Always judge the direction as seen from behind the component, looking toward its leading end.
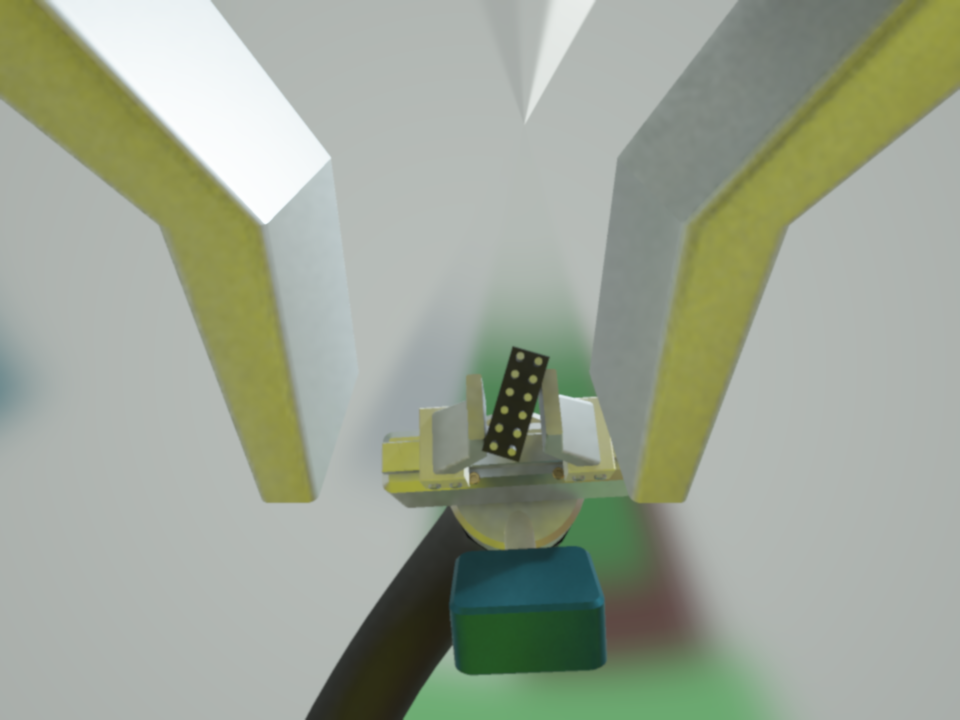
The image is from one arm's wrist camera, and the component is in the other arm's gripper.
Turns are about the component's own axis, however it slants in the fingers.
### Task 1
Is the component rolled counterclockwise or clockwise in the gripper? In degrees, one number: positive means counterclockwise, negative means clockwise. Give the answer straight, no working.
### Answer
20.3
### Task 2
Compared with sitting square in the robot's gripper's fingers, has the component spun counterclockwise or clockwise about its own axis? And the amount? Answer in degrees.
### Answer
20.3 degrees counterclockwise
